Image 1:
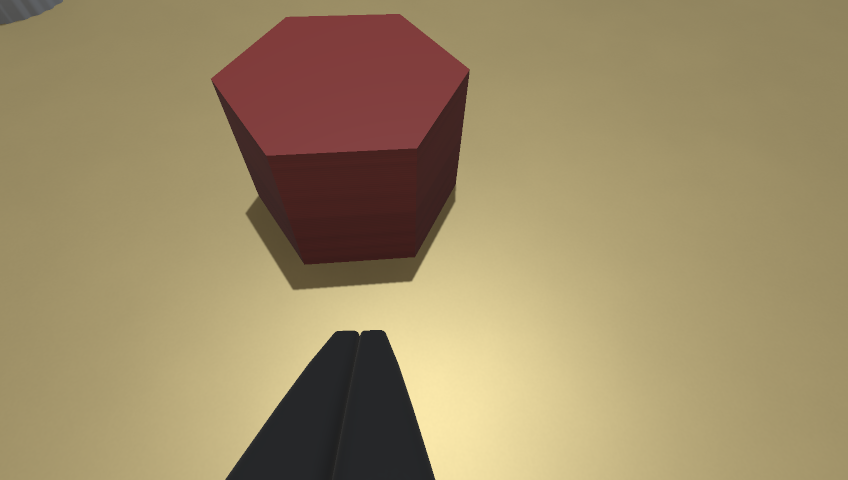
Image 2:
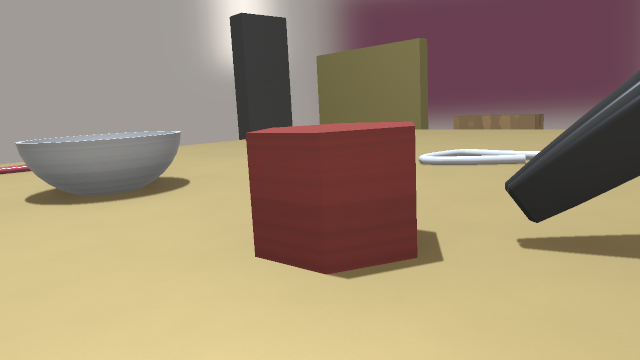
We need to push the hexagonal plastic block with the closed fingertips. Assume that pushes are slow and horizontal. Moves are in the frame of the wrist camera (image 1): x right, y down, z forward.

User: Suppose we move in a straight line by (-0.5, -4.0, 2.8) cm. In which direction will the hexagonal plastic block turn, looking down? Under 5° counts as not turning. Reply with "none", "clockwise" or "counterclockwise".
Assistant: none

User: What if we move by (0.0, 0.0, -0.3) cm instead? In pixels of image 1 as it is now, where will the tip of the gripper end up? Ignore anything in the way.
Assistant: (360, 361)

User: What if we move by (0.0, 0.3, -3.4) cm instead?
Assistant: (328, 440)
